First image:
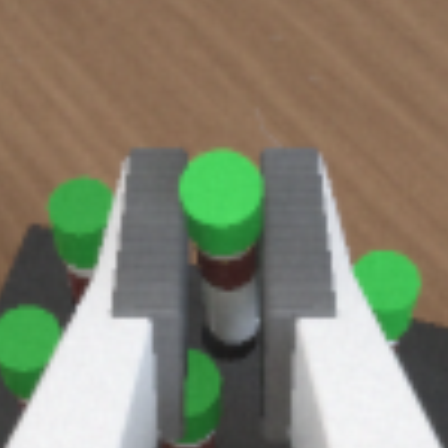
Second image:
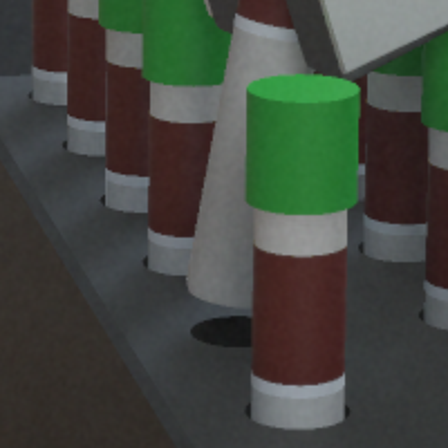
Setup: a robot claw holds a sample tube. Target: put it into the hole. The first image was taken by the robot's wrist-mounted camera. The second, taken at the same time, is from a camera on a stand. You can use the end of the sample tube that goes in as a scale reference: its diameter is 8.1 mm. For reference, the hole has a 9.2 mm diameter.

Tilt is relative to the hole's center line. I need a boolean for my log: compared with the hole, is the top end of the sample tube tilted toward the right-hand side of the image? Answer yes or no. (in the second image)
yes

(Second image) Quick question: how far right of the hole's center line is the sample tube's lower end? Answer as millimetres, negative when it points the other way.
-1.2

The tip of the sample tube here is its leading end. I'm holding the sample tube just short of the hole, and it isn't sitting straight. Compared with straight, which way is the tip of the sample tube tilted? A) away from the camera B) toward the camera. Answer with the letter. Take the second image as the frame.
B
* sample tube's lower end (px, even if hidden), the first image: [233, 320]
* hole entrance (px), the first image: [229, 336]
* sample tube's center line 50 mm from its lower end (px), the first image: [221, 194]
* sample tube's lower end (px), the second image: [227, 296]
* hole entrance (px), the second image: [239, 331]
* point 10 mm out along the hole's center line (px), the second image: [241, 228]
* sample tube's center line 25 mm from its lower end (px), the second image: [276, 36]
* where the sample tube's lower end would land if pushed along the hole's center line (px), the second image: [226, 331]
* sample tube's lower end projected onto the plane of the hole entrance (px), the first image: [233, 330]
